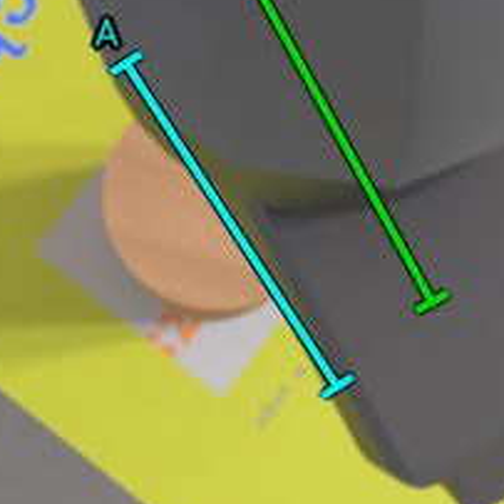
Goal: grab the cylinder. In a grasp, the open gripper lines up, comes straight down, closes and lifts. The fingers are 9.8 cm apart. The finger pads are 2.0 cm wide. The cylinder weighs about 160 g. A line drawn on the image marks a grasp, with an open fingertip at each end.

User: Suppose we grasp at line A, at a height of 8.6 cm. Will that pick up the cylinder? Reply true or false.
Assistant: true
